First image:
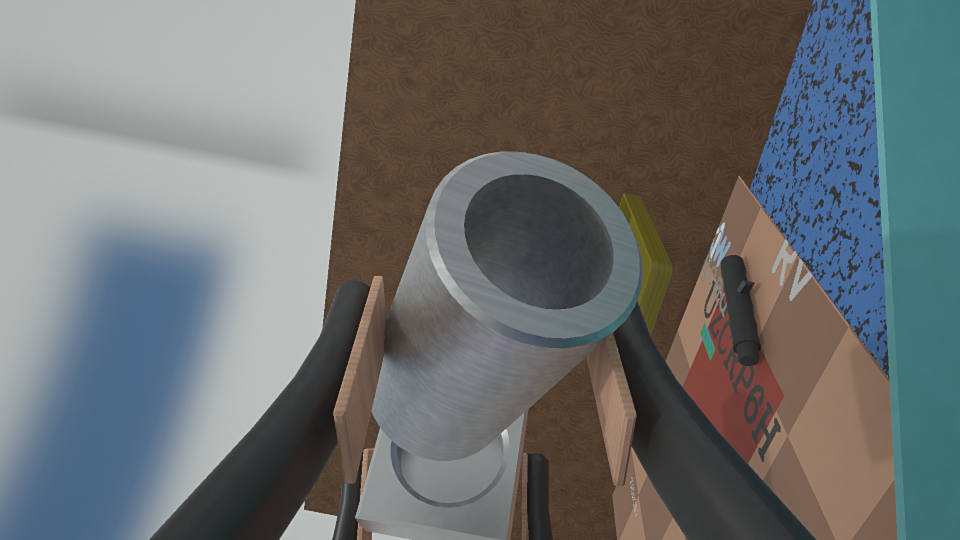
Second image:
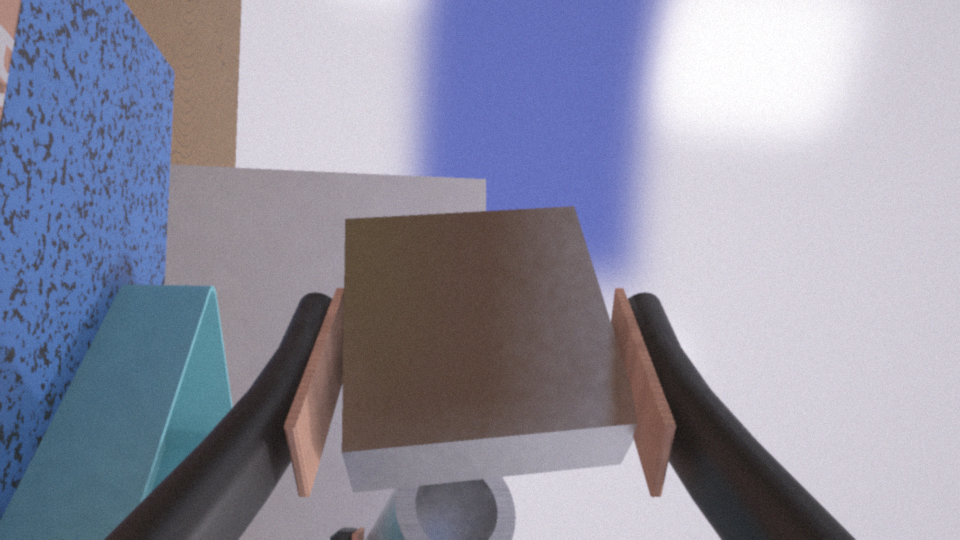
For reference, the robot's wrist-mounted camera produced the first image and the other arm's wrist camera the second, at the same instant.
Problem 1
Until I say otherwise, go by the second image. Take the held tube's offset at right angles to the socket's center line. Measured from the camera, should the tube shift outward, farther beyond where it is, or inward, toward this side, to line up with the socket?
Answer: Outward

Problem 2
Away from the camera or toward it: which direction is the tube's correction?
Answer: Away from the camera.

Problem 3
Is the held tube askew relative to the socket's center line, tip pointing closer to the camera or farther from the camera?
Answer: Farther

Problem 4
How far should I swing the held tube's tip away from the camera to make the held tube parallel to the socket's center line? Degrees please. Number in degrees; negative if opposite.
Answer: -4

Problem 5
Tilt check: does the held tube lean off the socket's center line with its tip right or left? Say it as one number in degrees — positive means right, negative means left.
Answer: +17
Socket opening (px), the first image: [450, 446]
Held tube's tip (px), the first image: [440, 385]
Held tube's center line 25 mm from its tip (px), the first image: [467, 346]
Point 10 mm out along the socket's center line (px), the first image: [448, 435]
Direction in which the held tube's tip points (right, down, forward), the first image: [-0.28, 0.49, 0.82]
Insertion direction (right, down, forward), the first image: [0.00, 0.57, 0.82]
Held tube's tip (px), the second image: [457, 507]
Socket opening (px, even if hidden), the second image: [470, 354]
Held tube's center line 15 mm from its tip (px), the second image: [442, 526]
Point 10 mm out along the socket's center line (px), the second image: [468, 377]
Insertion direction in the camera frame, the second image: [0.05, -0.64, -0.76]
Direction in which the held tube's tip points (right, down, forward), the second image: [0.33, -0.65, -0.68]
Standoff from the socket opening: 68 mm
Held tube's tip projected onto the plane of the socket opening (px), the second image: [463, 390]
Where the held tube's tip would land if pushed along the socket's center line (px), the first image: [452, 472]

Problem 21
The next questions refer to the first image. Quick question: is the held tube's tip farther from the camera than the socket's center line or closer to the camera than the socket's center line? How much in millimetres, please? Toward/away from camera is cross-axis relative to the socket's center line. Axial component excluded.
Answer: 9 mm closer

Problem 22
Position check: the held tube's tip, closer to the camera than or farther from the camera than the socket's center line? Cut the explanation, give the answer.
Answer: Closer
